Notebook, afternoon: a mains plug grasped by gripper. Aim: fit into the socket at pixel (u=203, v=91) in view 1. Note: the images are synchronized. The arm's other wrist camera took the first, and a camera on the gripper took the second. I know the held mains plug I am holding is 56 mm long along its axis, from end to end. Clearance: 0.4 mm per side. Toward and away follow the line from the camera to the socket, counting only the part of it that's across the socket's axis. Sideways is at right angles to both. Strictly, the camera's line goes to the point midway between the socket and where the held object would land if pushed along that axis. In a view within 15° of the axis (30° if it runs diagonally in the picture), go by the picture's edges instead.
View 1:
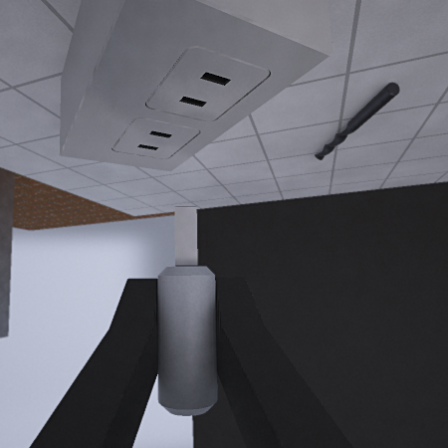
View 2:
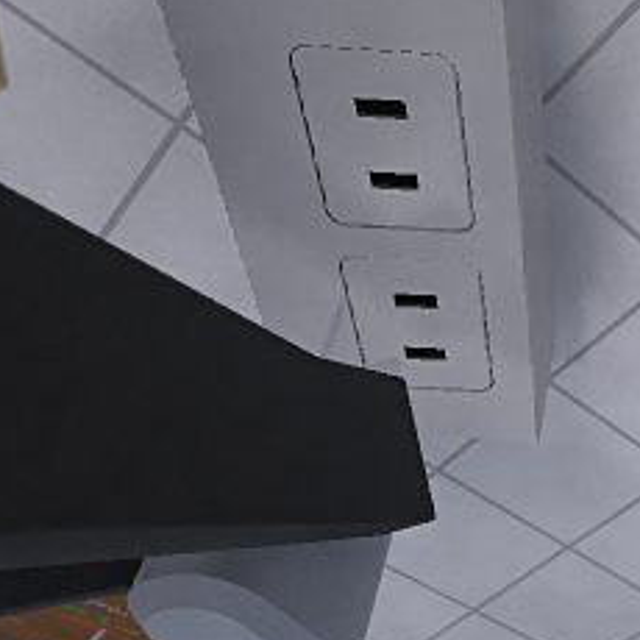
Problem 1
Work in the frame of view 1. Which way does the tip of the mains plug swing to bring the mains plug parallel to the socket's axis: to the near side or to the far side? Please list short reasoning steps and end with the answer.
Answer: If it were straight, the mains plug would be seen about 77° from end-on
It's seen about 79° from end-on
Its back end leans 79 - 77 = 2° to the far side, so its tip points to the near side
Final answer: Far side
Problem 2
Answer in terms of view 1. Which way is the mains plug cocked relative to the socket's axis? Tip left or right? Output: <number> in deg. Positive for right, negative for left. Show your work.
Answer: Tip at (185, 210)
50 mm back along its center line: (187, 379)
If it were straight, that would be at (190, 381)
The difference has a component of 3.7 px left
At about 3.46 px/mm, that's 3.7 / 3.46 = 1.1 mm
Its back end leans asin(1.1 / 50) = 1° that way, so its tip points right
Final answer: 1
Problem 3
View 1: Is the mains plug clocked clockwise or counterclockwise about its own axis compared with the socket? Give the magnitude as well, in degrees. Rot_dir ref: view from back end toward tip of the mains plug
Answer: 27° counterclockwise
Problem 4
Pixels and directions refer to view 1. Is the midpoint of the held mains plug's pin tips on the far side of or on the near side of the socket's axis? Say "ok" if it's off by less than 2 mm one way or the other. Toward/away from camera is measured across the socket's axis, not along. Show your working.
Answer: View 1: tip at (185, 210), socket at (203, 91)
View 2: tip at (356, 334), socket at (387, 146)
Let g be the gap along the axis, d the offset away from view 1's camera, and s the offset to the right in view 1
s ≈ -6.6 mm
In view 1 it looks 33.2 mm out along the axis: 0.86 g + 0.51 d + 0.02 s = 33.2
In view 2 it looks 6.5 mm across the axis (right is positive): 0.85 d + 0.53 s = 6.5
Solving: g = 31.8 mm, d = 11.8 mm
Final answer: Far side
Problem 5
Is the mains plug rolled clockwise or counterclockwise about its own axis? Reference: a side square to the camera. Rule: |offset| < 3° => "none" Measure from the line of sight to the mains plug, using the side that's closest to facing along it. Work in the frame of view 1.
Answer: none
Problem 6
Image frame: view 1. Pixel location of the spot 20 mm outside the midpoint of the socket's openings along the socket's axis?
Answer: (206, 158)
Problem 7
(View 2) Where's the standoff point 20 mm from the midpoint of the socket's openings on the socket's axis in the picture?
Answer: (358, 213)
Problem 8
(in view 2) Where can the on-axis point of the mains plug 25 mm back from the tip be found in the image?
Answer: (312, 458)
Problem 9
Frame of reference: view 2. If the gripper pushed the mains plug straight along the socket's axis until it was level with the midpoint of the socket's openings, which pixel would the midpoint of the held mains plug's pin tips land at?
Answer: (400, 218)
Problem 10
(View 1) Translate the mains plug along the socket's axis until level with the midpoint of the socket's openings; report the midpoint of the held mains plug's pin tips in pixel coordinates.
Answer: (182, 112)
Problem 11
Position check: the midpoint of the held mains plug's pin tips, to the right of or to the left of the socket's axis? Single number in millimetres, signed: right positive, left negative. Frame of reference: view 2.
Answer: 6.1
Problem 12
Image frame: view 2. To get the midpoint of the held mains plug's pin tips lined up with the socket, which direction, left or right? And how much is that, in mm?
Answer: 6.1 mm left
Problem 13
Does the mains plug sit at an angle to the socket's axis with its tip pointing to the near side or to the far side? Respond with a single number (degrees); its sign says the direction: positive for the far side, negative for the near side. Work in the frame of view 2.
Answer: -2
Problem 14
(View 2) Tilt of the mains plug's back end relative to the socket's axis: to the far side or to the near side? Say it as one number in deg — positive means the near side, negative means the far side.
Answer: -2
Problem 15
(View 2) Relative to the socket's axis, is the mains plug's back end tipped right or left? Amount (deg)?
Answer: 1° right
